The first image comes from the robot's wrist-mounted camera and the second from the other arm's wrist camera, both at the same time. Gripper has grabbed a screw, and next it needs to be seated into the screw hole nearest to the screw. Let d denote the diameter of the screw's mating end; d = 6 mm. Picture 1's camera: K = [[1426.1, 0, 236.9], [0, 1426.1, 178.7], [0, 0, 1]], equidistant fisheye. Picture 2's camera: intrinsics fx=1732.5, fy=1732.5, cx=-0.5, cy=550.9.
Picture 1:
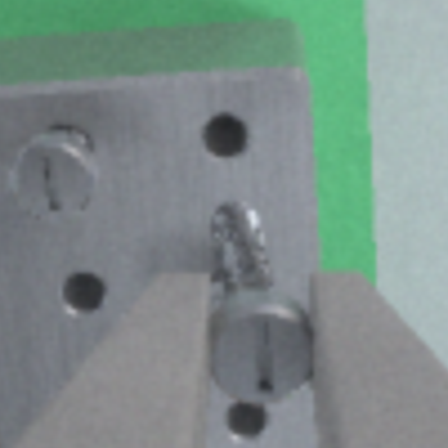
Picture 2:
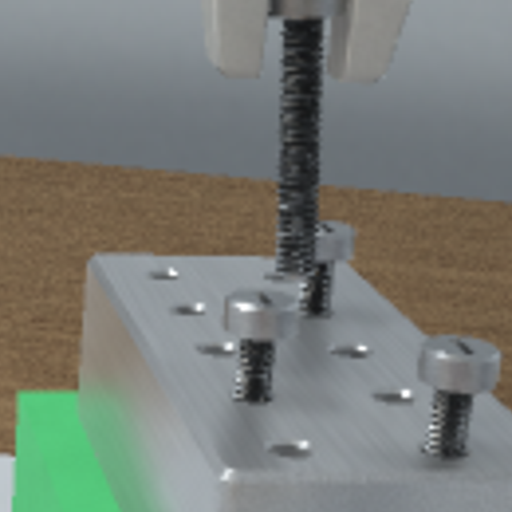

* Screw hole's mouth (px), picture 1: (224, 137)
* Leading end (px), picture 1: (233, 220)
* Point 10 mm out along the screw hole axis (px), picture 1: (223, 159)
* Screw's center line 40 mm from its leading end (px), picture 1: (262, 357)
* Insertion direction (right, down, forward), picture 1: [0.01, -0.32, 0.95]
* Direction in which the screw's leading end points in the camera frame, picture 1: [-0.08, -0.32, 0.94]
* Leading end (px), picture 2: (295, 272)
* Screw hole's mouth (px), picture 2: (290, 448)
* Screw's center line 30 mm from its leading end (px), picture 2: (302, 52)
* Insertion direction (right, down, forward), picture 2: [-0.05, 0.91, 0.41]
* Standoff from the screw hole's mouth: 25 mm
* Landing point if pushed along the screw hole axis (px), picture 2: (275, 439)
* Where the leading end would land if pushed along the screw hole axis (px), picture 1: (235, 160)
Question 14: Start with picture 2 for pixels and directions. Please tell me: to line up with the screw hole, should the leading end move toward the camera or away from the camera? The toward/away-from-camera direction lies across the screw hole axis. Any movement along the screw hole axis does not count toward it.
Toward
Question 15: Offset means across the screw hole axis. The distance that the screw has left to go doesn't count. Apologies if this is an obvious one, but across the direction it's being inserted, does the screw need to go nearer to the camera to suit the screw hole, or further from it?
nearer
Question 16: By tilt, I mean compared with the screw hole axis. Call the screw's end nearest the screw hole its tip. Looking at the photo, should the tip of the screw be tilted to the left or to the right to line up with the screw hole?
To the left.
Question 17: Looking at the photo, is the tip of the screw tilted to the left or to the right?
To the right.
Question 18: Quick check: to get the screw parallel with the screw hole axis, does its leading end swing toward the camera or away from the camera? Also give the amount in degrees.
Toward, 1°
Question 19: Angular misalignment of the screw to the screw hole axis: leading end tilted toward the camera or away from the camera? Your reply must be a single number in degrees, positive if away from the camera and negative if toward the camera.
1
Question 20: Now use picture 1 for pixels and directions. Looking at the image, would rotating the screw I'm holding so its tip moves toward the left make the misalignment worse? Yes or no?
Yes
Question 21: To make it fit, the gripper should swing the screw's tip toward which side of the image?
Right
